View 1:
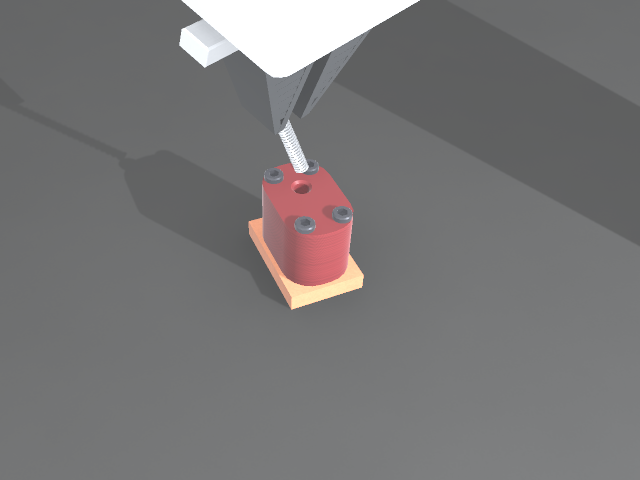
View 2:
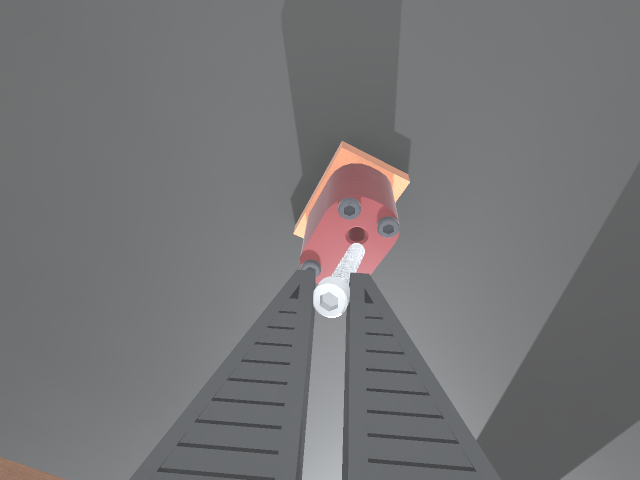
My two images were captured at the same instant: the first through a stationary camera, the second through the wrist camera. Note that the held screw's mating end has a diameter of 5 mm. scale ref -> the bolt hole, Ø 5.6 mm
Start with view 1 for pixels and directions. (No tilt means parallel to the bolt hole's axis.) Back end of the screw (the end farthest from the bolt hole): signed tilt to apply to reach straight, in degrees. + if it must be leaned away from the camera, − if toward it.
-2.6°
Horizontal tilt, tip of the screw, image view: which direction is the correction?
Left
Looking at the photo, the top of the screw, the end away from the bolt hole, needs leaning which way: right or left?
right
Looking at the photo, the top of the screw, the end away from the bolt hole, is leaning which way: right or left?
left
